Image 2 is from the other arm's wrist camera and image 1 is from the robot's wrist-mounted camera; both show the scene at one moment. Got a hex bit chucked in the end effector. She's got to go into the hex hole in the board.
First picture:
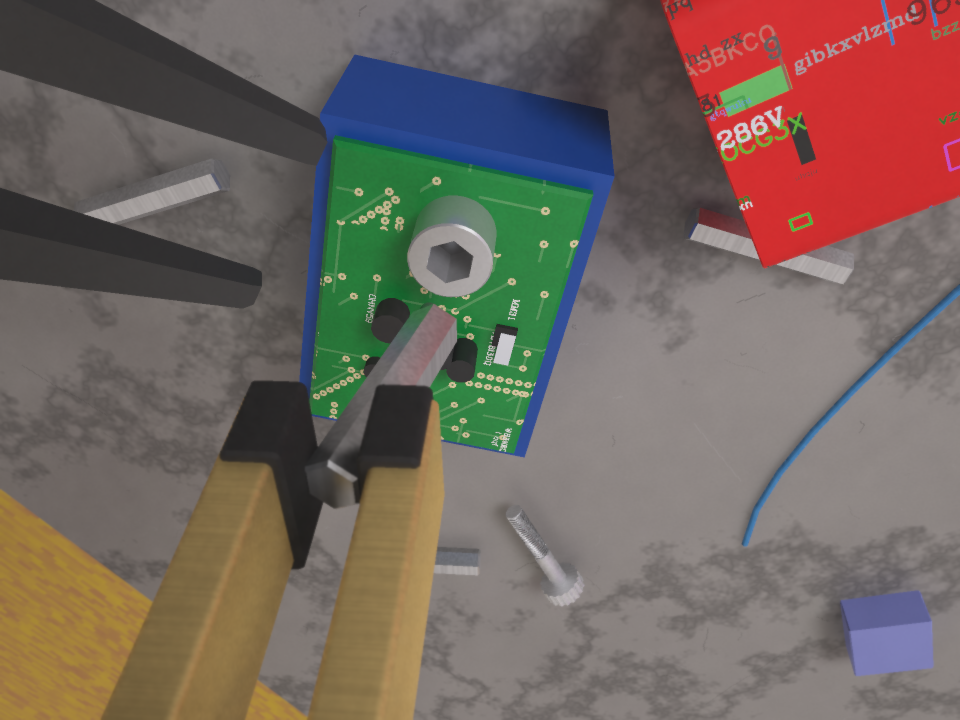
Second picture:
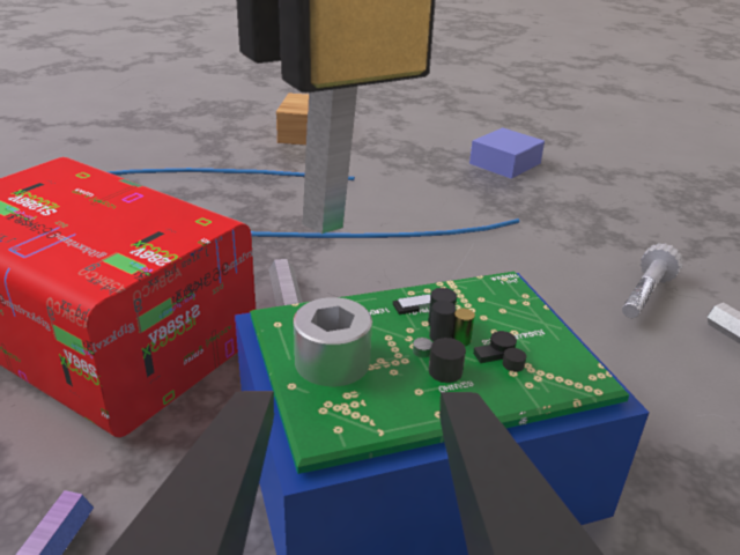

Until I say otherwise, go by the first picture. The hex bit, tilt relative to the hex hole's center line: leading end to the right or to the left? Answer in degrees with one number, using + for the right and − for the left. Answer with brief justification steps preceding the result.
Leading end at x=436, y=324
30 mm back along its center line: x=367, y=430
If it were straight, that would be at x=412, y=442
The difference has a component of 45.9 px to the left
At about 6.79 px/mm, that's 45.9 / 6.79 = 6.8 mm
Its back end leans asin(6.8 / 30) = 13° that way, so its leading end points to the right
Answer: +13
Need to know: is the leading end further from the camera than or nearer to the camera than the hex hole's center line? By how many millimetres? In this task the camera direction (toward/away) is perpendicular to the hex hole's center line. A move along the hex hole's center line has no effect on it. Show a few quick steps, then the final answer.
The first picture: leading end at x=436, y=324, hex hole at x=449, y=262
The second picture: leading end at x=323, y=220, hex hole at x=333, y=318
Let g be the gap along the axis, d the offset away from the first picture's camera, and s the offset to the right in the first picture
s ≈ -0.2 mm
In the first picture it looks 11.1 mm out along the axis: 0.53 g + 0.85 d = 11.1
In the second picture it looks 19.4 mm out along the axis: 0.81 g + 0.16 d + 0.56 s = 19.4
Solving: g = 24.5 mm, d = -2.2 mm
Answer: 2.2 mm nearer
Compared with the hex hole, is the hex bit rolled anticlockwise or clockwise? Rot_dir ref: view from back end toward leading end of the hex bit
Anticlockwise
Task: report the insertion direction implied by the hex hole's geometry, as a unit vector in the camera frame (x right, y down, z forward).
[0.08, -0.61, 0.79]
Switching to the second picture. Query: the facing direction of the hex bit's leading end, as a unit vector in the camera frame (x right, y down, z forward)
[-0.11, 0.71, 0.70]
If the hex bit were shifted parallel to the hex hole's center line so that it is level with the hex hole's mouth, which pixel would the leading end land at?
x=323, y=320
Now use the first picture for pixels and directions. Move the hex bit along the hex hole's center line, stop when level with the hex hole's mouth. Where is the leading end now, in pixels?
x=450, y=252
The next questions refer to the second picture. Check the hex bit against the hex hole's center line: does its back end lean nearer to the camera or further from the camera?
Nearer
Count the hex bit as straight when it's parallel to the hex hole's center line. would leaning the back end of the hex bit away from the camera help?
yes
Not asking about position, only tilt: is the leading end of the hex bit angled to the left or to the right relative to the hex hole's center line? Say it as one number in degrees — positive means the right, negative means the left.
-3
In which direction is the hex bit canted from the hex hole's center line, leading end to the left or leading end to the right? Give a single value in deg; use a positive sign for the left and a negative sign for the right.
+3
